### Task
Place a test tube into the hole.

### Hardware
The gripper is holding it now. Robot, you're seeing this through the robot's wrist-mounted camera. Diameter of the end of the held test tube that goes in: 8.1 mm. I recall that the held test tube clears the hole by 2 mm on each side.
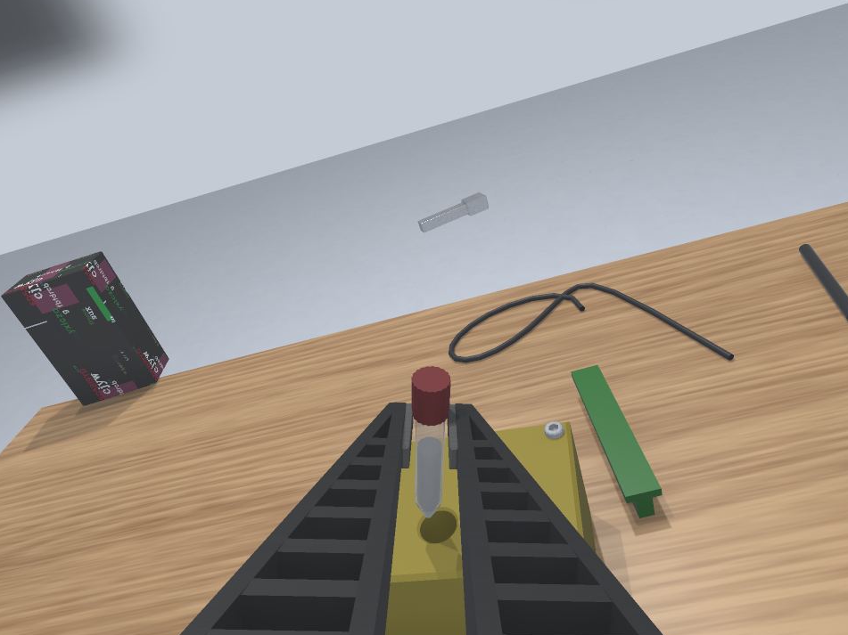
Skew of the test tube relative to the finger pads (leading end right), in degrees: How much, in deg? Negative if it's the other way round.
0

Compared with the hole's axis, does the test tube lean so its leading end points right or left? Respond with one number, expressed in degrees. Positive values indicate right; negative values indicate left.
-15

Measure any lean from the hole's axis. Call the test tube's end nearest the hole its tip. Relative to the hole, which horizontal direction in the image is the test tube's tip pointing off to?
Left

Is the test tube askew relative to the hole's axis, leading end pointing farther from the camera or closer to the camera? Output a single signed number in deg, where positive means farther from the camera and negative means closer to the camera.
10
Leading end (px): (428, 515)
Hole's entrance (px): (437, 524)
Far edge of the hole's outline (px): (431, 511)
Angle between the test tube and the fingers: 71°
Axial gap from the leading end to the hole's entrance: 5.0 mm
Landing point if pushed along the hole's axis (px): (432, 525)
